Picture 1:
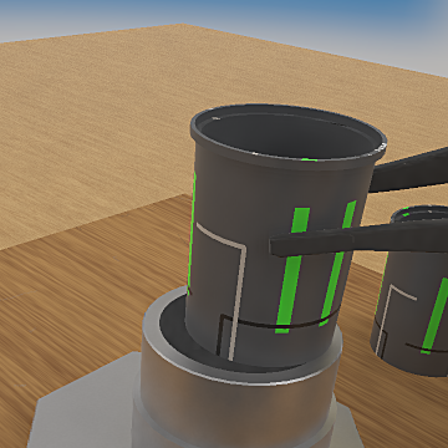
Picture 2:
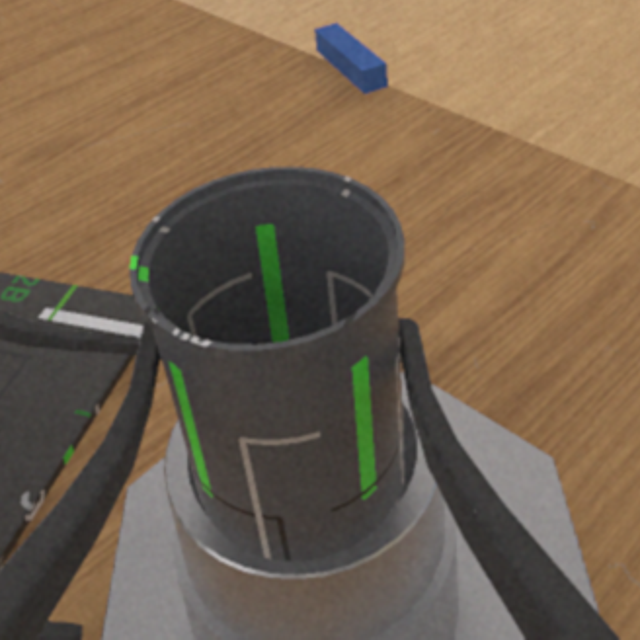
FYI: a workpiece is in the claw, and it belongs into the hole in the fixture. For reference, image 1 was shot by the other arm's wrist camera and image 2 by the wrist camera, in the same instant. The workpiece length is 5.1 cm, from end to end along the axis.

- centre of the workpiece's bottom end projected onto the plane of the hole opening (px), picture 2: x=300, y=464
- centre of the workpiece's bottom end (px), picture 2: x=300, y=463
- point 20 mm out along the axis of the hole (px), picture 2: x=289, y=367
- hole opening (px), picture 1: x=242, y=325
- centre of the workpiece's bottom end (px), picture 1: x=258, y=325
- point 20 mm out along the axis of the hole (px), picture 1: x=250, y=255
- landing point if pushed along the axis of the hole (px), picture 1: x=258, y=326
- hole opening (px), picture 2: x=301, y=445
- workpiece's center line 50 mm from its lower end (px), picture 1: x=287, y=132

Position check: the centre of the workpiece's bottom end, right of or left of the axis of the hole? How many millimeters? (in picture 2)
left, 0.7 mm

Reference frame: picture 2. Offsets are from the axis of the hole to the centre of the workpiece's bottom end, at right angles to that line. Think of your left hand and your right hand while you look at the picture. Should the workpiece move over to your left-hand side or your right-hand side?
It should move over to the right-hand side.

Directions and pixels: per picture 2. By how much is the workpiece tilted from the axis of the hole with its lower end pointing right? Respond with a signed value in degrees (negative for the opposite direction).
0
